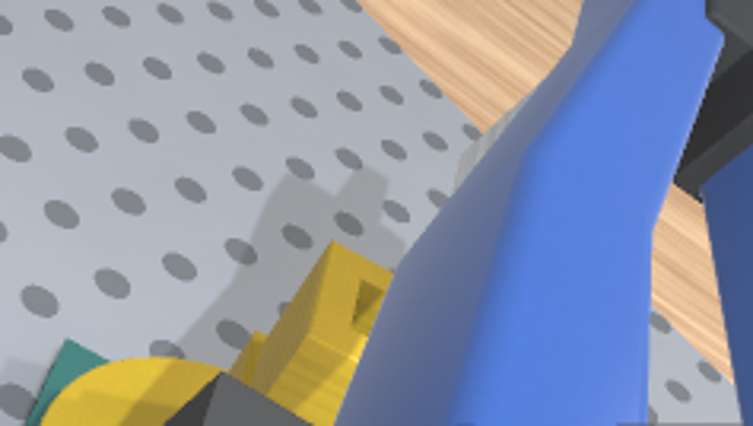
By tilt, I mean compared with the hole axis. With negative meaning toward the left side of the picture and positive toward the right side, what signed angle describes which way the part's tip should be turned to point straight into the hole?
+10°
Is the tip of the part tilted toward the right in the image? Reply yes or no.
no
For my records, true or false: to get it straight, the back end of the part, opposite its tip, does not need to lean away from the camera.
False
